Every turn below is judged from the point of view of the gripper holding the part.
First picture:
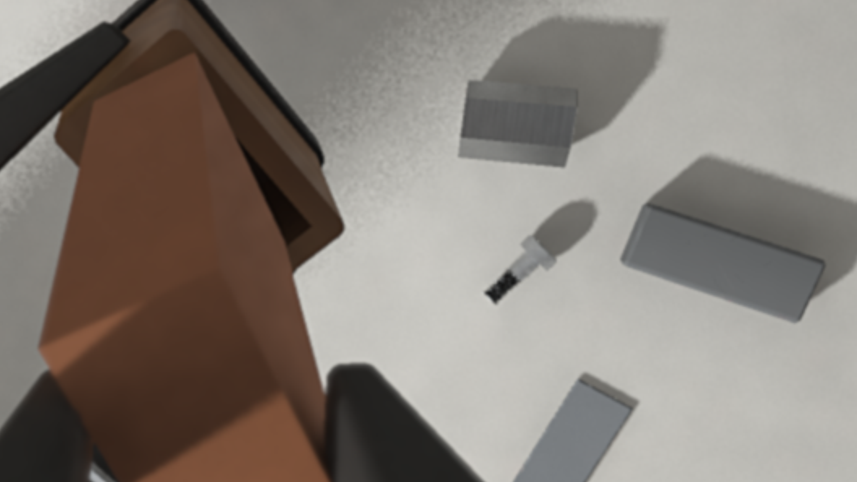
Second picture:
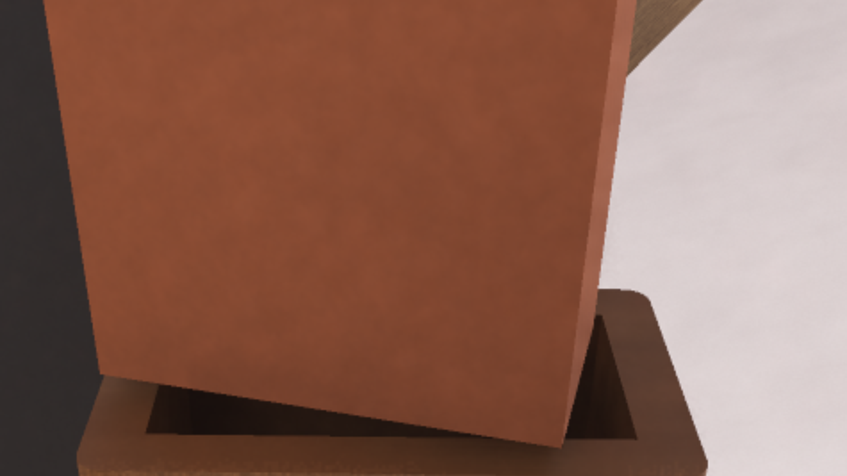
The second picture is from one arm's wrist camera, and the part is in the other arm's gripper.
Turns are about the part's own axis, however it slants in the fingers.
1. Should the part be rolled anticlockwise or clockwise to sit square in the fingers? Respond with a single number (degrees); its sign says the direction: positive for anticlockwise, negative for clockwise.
-25

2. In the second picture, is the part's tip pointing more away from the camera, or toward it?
Away
